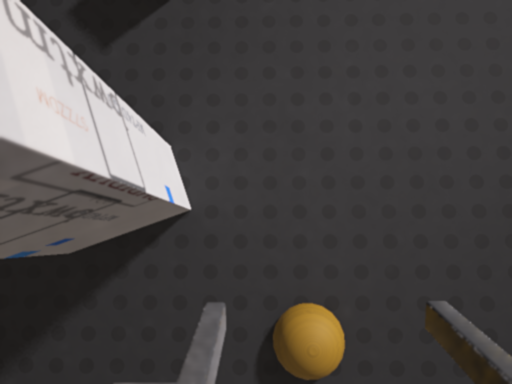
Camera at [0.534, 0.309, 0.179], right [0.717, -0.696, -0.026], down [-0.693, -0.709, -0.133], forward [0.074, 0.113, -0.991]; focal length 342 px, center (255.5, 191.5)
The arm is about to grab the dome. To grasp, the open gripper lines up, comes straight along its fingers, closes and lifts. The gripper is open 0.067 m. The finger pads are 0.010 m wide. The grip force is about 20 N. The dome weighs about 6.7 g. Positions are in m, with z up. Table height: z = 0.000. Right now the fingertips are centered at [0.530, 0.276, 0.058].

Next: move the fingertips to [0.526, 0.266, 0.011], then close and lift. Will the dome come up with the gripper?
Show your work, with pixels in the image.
Open fingertips: [245, 316] and [388, 315]
Their height above the table: 0.011 m
Way in: clear.
The fingers overlap it by 0.007 m from their tips.
They meet a corner or a slope.
That's too steep for friction to hold.
Answer: No

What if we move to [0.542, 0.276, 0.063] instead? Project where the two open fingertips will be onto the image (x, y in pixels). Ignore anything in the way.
[250, 293] and [457, 292]

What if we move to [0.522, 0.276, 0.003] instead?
[225, 303] and [361, 302]

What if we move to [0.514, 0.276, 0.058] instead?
[190, 351] and [391, 350]

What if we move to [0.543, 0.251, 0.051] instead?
[304, 339] and [496, 338]
